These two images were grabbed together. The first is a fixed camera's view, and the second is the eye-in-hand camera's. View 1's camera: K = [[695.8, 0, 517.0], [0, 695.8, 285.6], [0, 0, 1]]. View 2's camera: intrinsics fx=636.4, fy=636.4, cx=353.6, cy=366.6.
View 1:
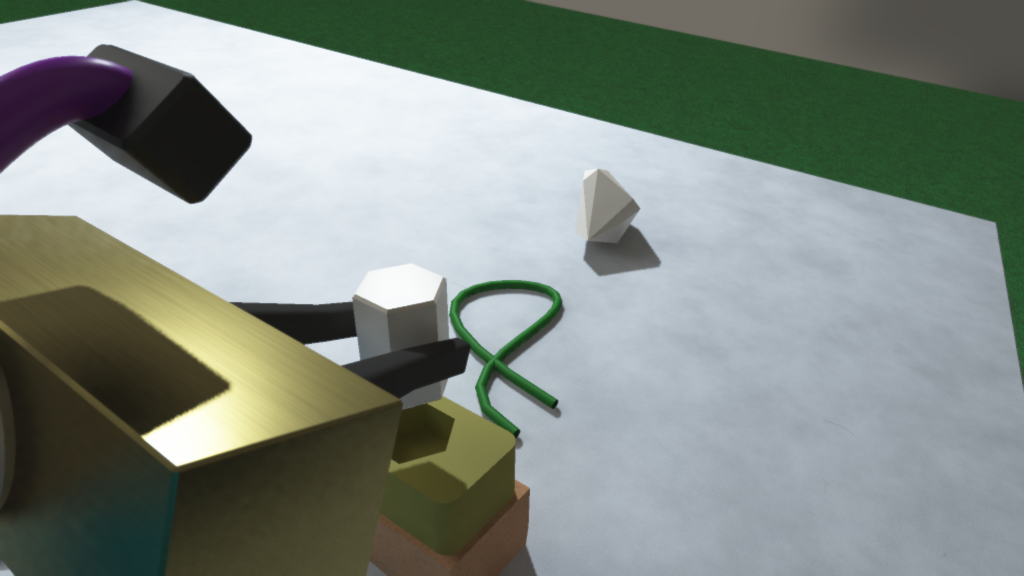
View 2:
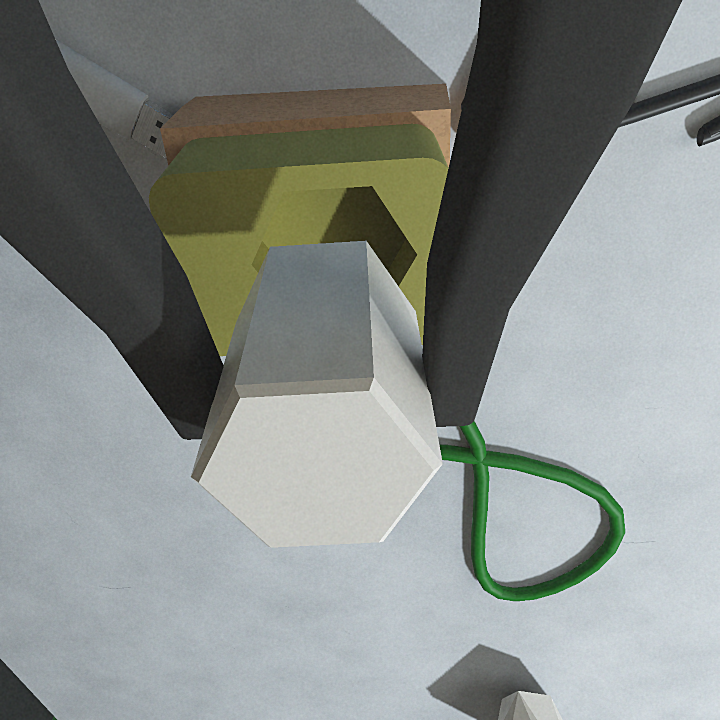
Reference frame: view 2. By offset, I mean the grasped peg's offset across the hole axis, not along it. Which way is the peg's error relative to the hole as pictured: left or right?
Left
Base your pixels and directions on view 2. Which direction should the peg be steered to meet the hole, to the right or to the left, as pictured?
It should be steered to the right.
